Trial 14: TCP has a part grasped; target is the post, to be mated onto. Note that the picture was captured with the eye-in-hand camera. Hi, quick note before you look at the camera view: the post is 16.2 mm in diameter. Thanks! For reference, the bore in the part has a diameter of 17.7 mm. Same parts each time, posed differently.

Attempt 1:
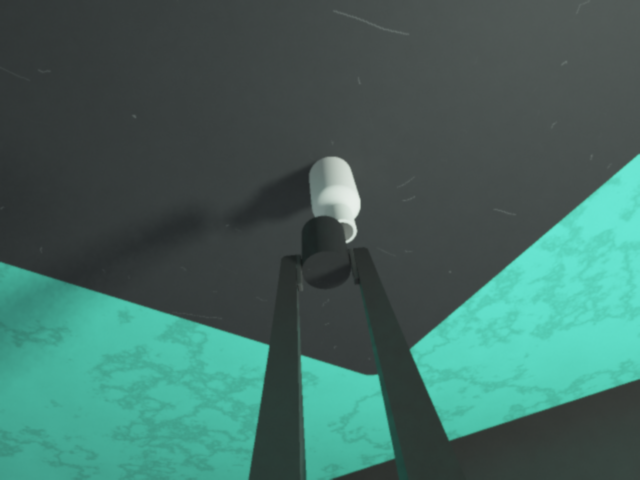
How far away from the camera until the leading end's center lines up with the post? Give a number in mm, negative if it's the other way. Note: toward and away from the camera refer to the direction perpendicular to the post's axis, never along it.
10.5
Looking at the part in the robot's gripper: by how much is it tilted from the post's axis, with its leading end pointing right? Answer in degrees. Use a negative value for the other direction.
1
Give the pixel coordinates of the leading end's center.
[322, 233]
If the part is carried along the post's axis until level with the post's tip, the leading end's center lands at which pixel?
[321, 219]

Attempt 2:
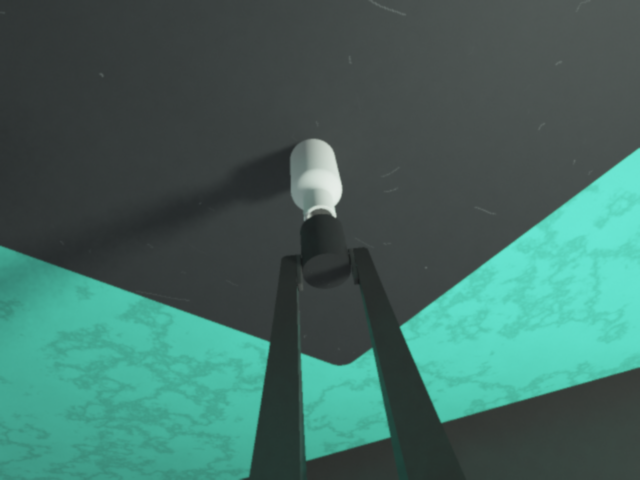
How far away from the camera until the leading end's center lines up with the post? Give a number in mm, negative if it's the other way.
0.0
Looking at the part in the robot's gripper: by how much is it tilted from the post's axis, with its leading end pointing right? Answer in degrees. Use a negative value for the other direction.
0
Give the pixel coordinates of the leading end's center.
[321, 231]
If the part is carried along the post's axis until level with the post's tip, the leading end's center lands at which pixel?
[320, 219]

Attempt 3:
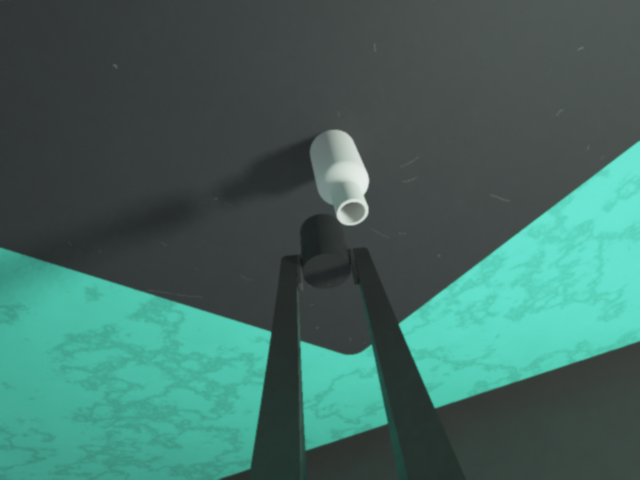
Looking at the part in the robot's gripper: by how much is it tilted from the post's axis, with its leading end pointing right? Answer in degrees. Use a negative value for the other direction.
2
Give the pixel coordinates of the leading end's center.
[321, 231]
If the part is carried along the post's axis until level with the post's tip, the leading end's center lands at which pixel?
[319, 221]

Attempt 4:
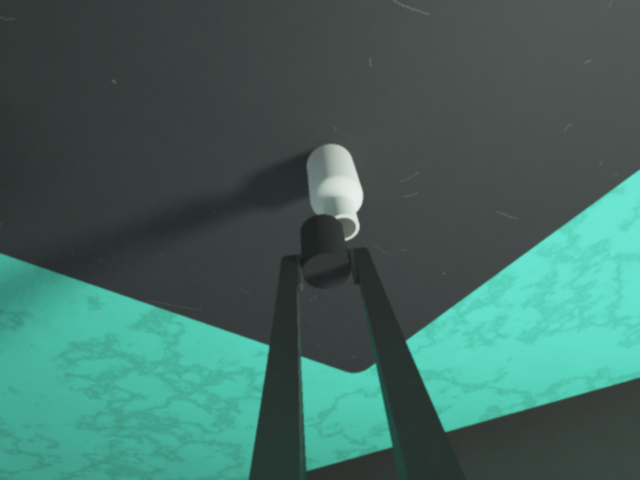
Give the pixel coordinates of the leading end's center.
[321, 231]
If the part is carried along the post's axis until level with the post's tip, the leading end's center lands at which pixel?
[321, 231]

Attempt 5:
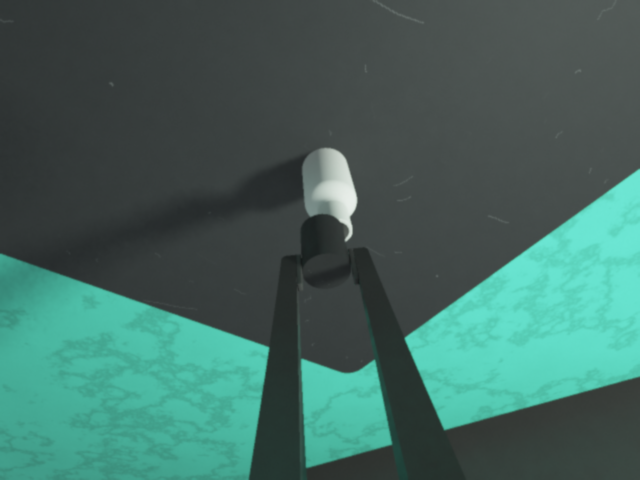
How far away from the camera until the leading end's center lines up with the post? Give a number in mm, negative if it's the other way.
3.5
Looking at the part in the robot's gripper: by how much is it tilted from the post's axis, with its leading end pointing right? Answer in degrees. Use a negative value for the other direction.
0
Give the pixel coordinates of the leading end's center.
[321, 230]
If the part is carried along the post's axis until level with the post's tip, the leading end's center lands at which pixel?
[321, 228]

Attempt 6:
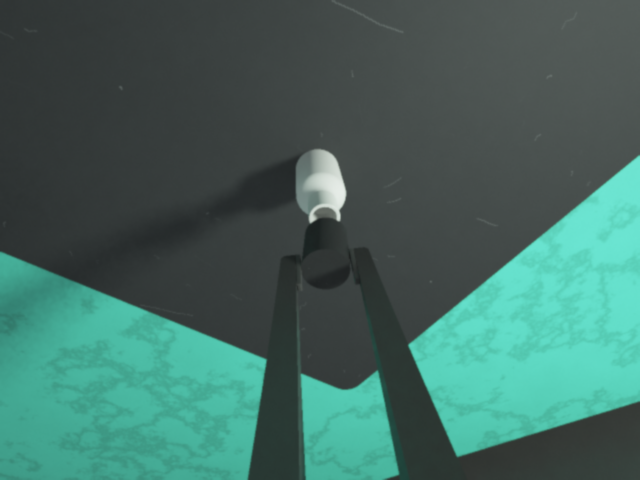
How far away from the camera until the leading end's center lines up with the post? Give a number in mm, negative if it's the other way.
-2.1
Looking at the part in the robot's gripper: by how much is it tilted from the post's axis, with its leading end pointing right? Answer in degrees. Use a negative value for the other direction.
5
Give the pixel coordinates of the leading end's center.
[326, 235]
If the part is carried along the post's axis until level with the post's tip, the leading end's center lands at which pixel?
[323, 221]

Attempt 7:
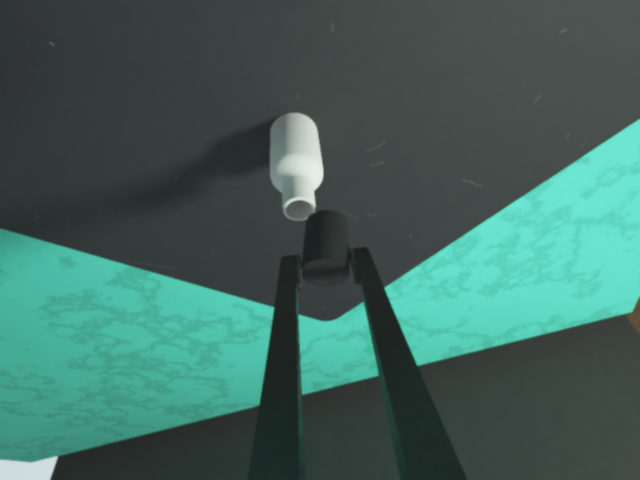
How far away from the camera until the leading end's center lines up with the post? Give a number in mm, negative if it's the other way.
-1.9
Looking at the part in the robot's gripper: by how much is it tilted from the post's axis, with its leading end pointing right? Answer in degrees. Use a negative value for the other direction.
8
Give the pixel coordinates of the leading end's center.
[327, 224]
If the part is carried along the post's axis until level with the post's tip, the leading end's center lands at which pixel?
[325, 209]

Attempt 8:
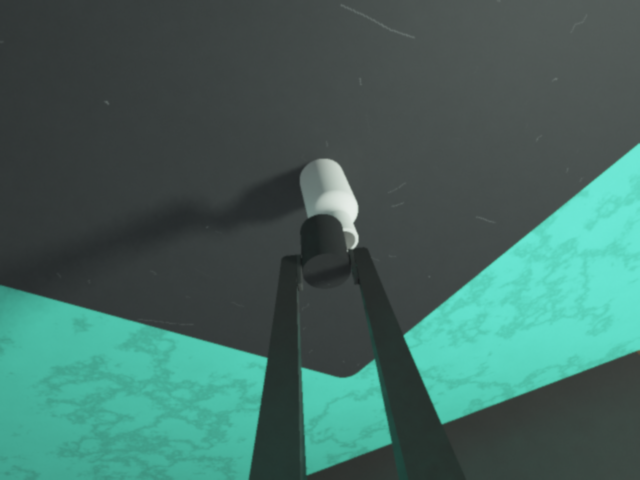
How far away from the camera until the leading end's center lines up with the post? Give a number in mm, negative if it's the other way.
11.3
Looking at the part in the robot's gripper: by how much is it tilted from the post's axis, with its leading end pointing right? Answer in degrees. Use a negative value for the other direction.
5
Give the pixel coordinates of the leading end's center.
[321, 231]
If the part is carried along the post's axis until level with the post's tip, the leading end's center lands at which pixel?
[321, 229]
